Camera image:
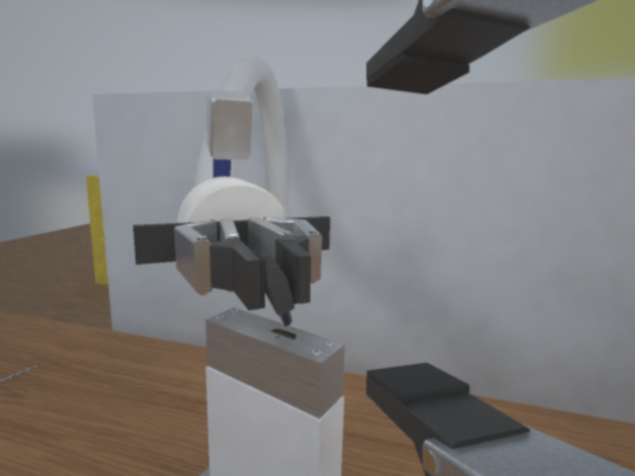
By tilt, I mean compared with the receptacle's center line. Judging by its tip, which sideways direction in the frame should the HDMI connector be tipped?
Left
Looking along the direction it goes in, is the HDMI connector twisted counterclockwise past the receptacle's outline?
No.
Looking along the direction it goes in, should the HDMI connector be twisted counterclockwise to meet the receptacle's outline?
Yes.
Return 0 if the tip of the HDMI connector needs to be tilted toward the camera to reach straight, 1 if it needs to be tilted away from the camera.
0
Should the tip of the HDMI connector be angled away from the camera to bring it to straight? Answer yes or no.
no
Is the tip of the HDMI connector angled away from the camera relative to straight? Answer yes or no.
yes
